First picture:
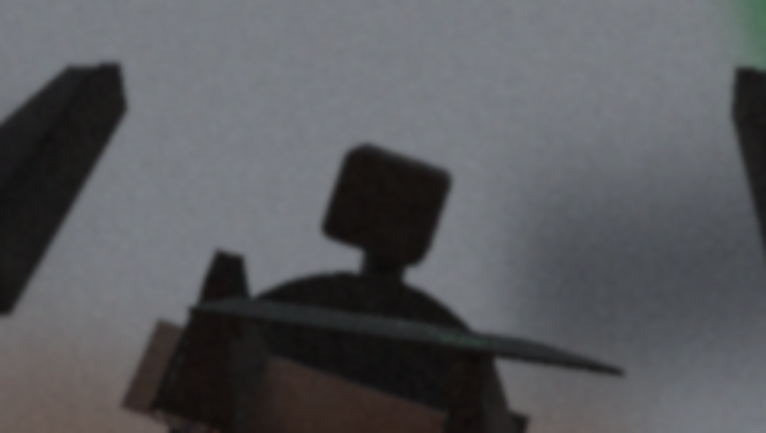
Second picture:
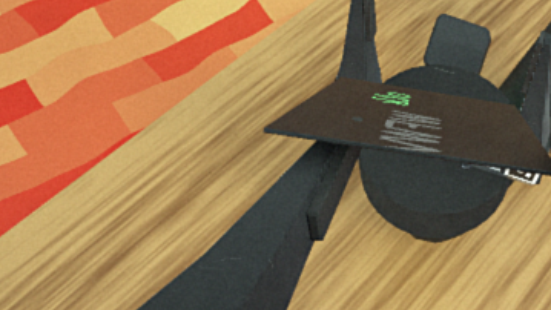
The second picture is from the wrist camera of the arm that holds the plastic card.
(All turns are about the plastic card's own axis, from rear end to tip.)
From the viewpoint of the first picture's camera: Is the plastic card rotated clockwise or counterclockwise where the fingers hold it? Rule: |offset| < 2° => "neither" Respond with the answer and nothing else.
counterclockwise

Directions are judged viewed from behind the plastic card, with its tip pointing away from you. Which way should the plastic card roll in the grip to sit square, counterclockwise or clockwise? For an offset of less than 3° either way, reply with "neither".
counterclockwise

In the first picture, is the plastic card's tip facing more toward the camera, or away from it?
toward

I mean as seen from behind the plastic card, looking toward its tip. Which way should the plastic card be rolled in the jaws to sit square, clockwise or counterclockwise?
counterclockwise
